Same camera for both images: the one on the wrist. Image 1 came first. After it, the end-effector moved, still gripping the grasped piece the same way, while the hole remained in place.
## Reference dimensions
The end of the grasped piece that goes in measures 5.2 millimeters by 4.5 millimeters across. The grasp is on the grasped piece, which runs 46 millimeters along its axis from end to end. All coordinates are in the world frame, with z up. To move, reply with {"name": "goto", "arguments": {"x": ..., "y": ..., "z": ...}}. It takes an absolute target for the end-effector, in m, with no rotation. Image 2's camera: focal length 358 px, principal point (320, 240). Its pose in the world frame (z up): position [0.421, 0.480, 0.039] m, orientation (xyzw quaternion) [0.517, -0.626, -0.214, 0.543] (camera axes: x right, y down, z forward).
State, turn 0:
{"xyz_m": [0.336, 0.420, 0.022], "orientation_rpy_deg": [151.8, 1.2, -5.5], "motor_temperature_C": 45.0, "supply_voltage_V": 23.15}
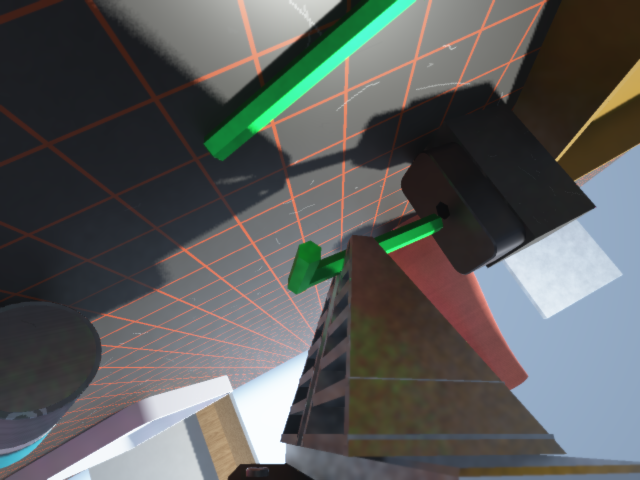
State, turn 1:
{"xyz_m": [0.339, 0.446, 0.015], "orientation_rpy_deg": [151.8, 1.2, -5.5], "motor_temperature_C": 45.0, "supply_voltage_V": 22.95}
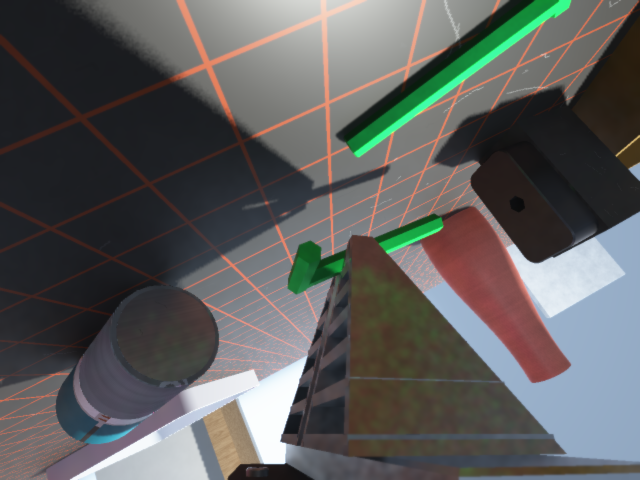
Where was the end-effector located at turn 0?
[0.336, 0.420, 0.022]
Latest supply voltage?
22.95 V
